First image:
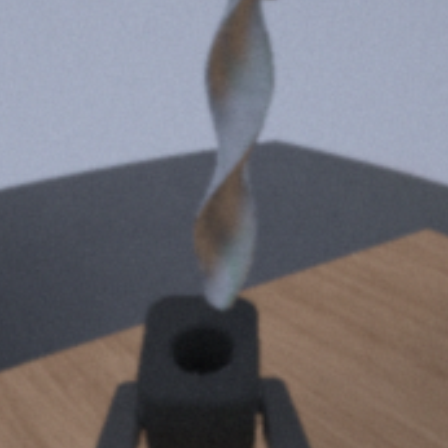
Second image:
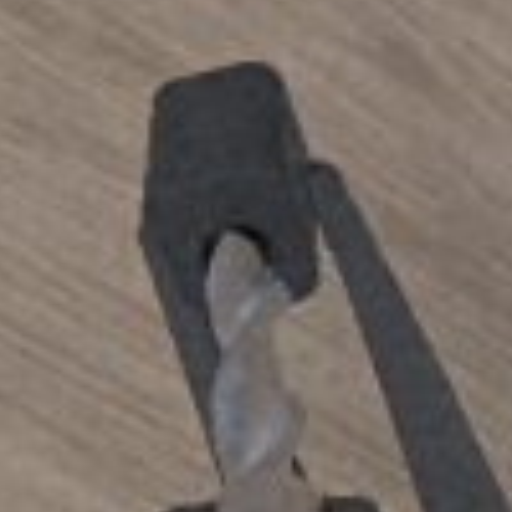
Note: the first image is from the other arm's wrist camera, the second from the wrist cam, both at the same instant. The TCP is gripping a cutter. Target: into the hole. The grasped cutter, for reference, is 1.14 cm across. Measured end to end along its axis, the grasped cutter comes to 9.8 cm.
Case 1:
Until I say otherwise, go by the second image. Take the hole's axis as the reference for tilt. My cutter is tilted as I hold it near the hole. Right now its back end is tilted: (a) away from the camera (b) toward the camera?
b

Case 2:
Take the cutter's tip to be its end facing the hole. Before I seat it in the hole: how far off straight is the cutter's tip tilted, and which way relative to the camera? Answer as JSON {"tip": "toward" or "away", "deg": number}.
{"tip": "away", "deg": 15}

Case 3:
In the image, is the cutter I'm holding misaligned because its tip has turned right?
No

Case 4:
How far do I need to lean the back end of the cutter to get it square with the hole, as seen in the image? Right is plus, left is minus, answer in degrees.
-3°

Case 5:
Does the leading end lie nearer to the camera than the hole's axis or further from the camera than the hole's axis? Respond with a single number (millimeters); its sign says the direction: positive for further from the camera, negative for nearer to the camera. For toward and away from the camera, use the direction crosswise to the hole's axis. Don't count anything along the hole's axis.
-6.9

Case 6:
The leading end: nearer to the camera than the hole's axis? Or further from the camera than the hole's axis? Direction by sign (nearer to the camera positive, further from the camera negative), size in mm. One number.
6.9
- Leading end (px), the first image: [217, 294]
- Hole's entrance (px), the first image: [202, 348]
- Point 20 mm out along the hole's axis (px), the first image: [198, 266]
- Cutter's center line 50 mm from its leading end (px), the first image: [244, 19]
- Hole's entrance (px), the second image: [239, 257]
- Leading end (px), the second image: [245, 261]
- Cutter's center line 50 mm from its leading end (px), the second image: [265, 481]
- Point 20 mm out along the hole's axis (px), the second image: [238, 353]
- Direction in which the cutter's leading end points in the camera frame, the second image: [0.06, -0.59, 0.81]
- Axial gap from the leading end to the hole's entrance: 8.2 mm
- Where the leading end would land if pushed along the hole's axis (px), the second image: [245, 224]
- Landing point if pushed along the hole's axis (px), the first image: [218, 325]

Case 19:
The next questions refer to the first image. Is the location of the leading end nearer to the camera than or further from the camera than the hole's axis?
Further

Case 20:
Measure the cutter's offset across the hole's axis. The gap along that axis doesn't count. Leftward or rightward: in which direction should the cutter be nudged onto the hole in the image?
Leftward

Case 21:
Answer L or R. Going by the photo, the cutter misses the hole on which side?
R
